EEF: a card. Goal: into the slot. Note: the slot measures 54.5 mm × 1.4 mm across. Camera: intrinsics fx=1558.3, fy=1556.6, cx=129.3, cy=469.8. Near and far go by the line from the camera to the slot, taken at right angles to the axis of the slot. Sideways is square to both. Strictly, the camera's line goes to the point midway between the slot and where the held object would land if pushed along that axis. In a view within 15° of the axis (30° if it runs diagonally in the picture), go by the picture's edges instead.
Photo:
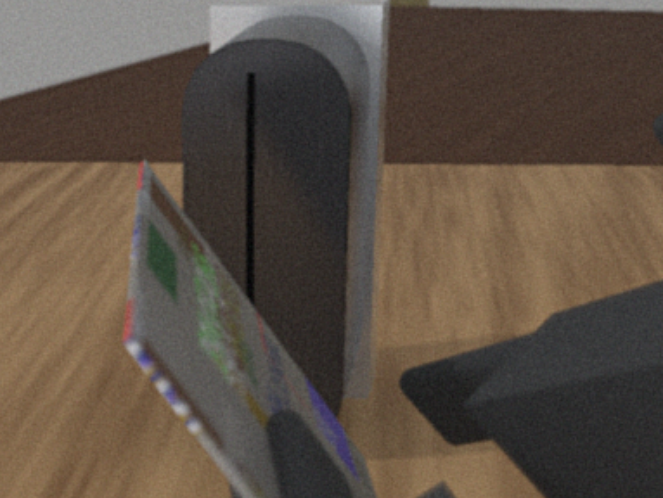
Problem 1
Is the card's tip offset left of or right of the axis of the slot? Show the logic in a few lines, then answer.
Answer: Tip at [255, 314], slot at [250, 244]
Gap along the axis ≈ 35.1 mm
Pushed straight in, it lands at [287, 255]
Its miss has a component of 37.8 px right
Scale that way ≈ 6.16 px/mm
Offset = 37.8 / 6.16 = 6.1 mm
Answer: right

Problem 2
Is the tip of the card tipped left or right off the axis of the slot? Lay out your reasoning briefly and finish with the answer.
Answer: Tip at [255, 314]
30 mm back along its center line: [268, 380]
If it were straight, that would be at [219, 380]
The difference has a component of 41.2 px right
At about 8.05 px/mm, that's 41.2 / 8.05 = 5.1 mm
Its rear end leans asin(5.1 / 30) = 10° that way, so its tip points left
Answer: left

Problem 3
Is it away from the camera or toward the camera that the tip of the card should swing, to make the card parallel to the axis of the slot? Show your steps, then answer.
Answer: Tip at [255, 314]
30 mm back along its center line: [268, 380]
If it were straight, that would be at [219, 380]
The difference has a component of 23.4 px toward the camera
At about 7.58 px/mm, that's 23.4 / 7.58 = 3.1 mm
Its rear end leans asin(3.1 / 30) = 6° that way, so its tip points away from the camera
Answer: toward

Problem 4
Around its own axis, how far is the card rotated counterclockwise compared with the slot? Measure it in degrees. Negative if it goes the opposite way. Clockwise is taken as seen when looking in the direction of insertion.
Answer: +35
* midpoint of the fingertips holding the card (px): [286, 470]
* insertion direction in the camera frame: [0.22, -0.36, 0.90]
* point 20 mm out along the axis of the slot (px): [230, 275]
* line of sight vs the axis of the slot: 16°
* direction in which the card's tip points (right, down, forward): [0.02, -0.36, 0.93]
